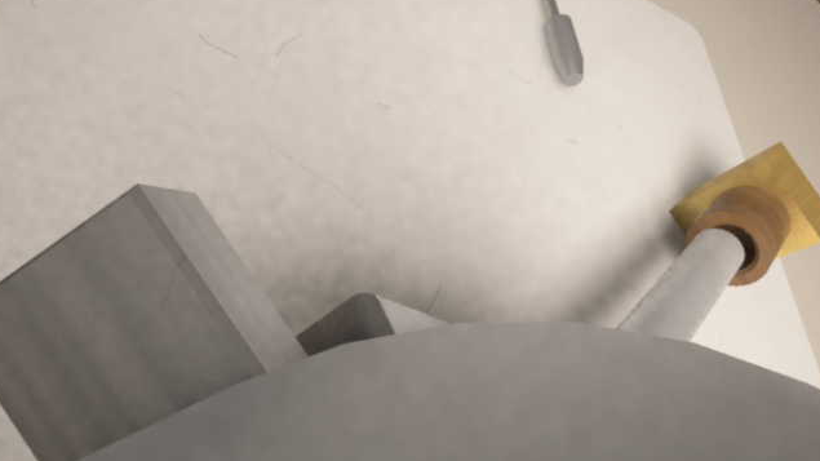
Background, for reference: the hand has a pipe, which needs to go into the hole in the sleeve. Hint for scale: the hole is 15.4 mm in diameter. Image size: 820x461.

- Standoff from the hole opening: 12 mm
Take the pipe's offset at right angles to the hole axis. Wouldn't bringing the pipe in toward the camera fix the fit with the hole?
No
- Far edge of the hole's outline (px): [713, 267]
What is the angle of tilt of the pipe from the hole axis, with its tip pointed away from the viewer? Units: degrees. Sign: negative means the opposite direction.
0.0
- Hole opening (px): [726, 250]
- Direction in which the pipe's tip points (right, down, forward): [0.63, -0.42, 0.66]
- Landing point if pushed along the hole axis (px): [731, 233]
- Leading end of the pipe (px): [717, 251]
